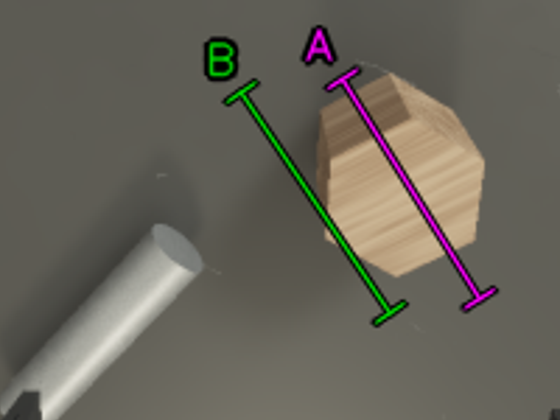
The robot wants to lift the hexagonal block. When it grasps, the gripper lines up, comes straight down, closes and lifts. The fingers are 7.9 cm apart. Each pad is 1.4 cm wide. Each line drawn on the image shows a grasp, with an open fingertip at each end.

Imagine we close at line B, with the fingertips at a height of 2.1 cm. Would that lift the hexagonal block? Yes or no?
No
